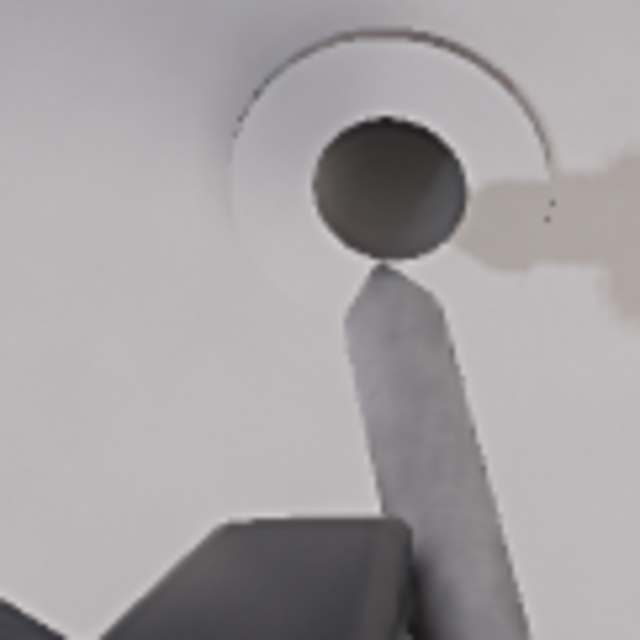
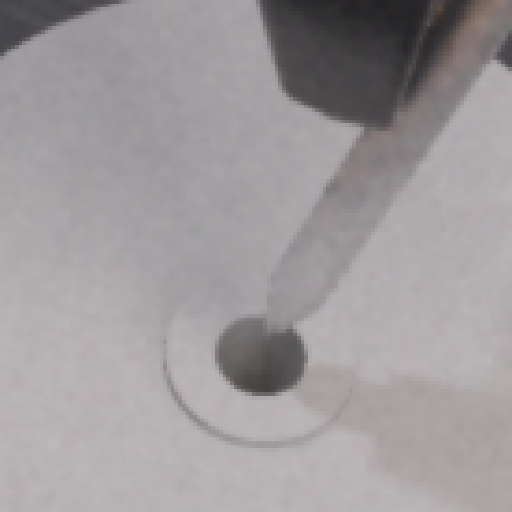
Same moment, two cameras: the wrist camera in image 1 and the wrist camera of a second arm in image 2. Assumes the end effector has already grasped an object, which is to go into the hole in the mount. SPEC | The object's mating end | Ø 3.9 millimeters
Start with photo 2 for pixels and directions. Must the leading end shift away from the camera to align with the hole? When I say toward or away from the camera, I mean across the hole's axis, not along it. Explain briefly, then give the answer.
Photo 2: leading end at (268, 334), hole at (261, 355)
Photo 1: leading end at (380, 268), hole at (390, 190)
Let g be the gap along the axis, d the offset away from photo 2's camera, and s the offset to the right in photo 2
s ≈ 0.1 mm
In photo 2 it looks 1.4 mm out along the axis: 0.52 g + 0.85 d = 1.4
In photo 1 it looks 3.0 mm out along the axis: 0.4 g - 0.9 d - 0.19 s = 3.0
Solving: g = 4.7 mm, d = -1.2 mm
Final answer: Yes

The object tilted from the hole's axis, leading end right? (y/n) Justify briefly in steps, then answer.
Leading end at (268, 334)
30 mm back along its center line: (442, 68)
If it were straight, that would be at (343, 49)
The difference has a component of 101.4 px right
At about 18.11 px/mm, that's 101.4 / 18.11 = 5.6 mm
Its rear end leans asin(5.6 / 30) = 11° that way, so its leading end points left
Final answer: No

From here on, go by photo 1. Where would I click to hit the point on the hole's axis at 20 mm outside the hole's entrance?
(338, 408)

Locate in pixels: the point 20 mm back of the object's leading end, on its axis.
(434, 488)

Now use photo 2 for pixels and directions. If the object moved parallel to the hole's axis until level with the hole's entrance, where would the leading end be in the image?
(258, 372)

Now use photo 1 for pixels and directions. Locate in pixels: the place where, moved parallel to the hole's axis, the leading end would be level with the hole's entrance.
(392, 219)

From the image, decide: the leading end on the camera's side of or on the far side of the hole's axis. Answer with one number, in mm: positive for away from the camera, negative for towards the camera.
1.2

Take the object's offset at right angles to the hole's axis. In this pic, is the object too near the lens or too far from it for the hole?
Too far
